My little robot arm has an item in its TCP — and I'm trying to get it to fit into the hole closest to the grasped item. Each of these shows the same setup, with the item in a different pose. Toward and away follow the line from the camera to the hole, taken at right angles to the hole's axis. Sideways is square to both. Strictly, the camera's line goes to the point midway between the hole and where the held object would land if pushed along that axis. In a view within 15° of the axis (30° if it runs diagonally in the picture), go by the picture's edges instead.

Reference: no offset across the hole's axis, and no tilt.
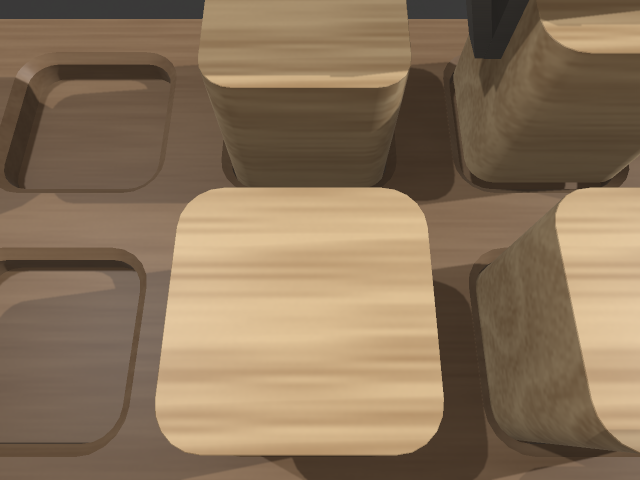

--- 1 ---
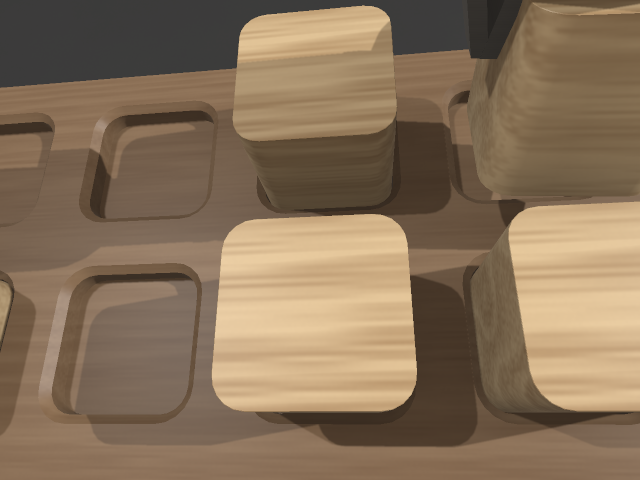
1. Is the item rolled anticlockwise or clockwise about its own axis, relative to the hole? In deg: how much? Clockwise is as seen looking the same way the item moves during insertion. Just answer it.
3 degrees clockwise
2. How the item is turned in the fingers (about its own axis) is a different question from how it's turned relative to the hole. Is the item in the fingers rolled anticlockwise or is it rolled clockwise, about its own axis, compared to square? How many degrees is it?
5 degrees clockwise
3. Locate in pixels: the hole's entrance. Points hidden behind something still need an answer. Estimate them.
[520, 135]
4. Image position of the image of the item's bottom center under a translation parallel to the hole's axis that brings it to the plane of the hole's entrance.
[528, 173]
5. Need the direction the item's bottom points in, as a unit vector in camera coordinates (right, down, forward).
[0.08, 0.59, 0.80]

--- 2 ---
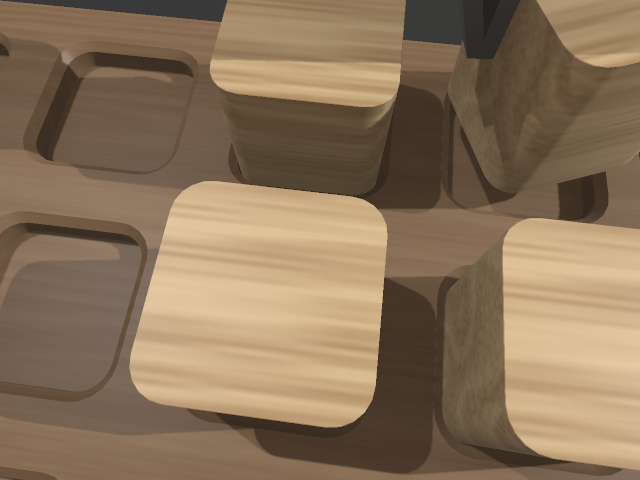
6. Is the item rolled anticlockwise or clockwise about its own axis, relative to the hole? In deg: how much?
22 degrees anticlockwise
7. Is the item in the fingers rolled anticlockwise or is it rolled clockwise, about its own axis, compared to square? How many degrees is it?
14 degrees anticlockwise
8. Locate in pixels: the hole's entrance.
[522, 147]
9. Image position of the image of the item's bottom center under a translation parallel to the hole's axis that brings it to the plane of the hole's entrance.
[522, 137]
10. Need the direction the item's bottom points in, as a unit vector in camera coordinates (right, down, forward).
[0.04, 0.37, 0.93]

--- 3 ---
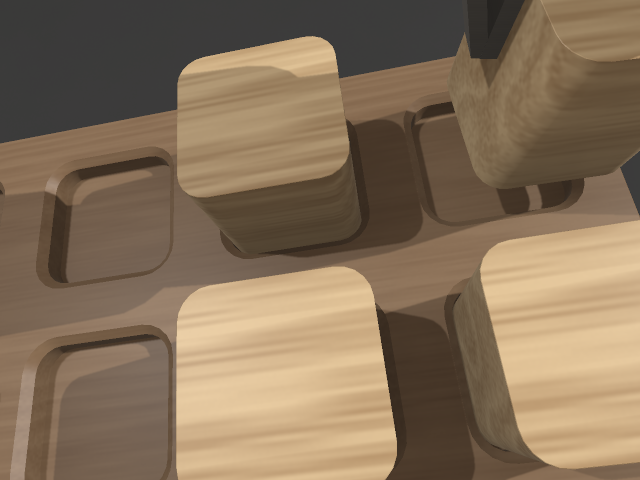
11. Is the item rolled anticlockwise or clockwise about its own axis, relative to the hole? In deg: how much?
2 degrees anticlockwise
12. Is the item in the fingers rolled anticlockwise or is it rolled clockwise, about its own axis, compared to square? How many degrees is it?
9 degrees anticlockwise
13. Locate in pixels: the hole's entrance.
[488, 148]
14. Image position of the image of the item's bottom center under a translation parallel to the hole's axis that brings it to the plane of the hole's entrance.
[520, 141]
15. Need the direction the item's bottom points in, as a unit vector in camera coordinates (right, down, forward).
[0.00, 0.37, 0.93]
